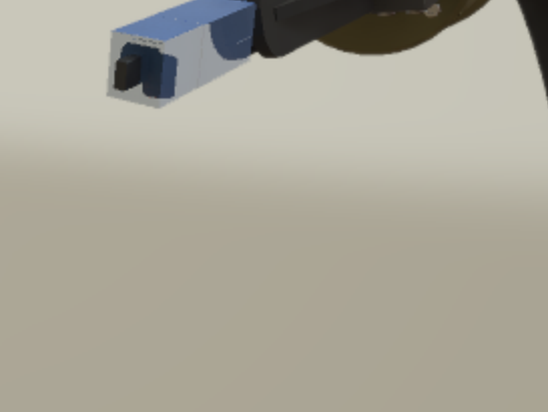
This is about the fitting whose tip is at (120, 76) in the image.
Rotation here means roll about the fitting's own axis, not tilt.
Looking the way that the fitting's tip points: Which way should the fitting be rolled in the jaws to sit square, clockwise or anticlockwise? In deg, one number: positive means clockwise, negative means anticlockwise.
14
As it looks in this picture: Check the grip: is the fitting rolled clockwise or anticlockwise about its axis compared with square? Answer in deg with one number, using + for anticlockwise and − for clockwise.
-14
